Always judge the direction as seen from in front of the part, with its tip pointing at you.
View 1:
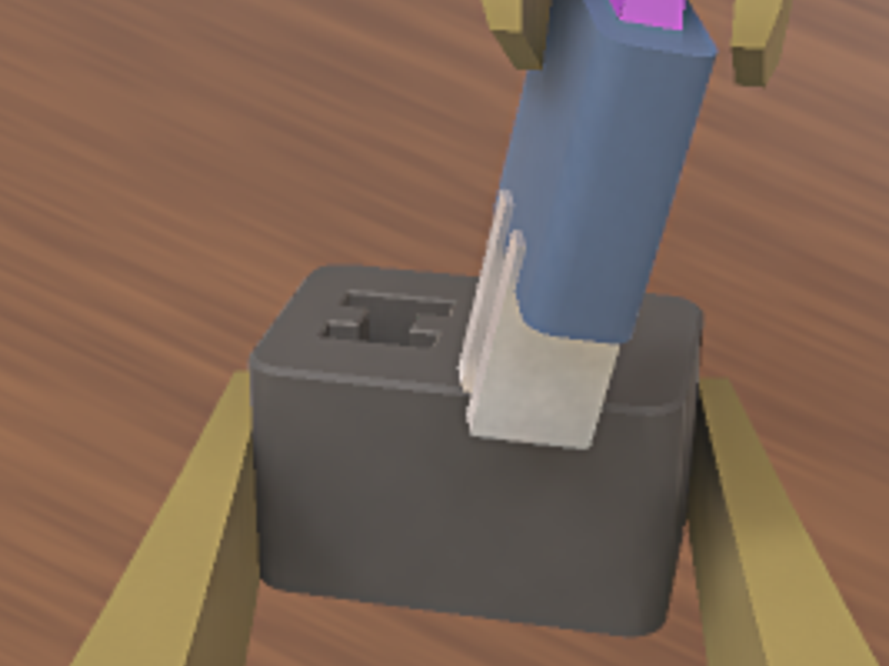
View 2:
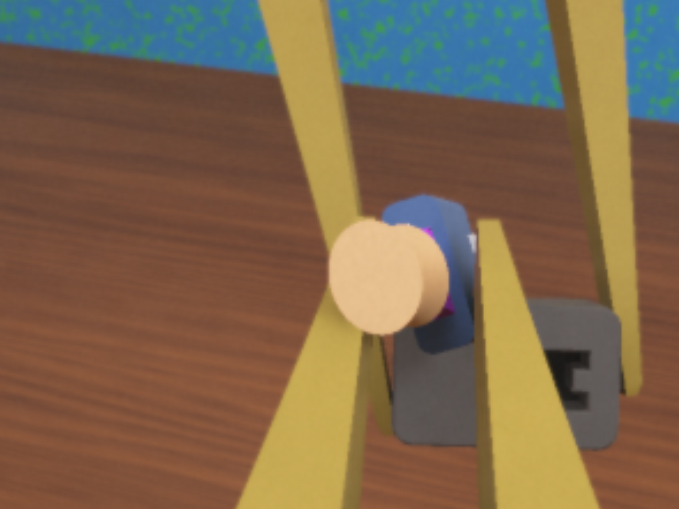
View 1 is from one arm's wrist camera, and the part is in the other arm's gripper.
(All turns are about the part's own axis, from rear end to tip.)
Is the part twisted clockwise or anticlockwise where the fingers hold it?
Clockwise
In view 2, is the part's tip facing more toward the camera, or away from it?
Away
